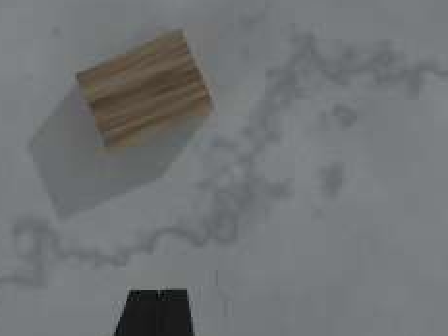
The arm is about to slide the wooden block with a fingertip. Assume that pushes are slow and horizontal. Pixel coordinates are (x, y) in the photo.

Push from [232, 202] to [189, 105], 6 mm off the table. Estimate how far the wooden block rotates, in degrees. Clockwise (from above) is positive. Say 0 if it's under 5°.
-23
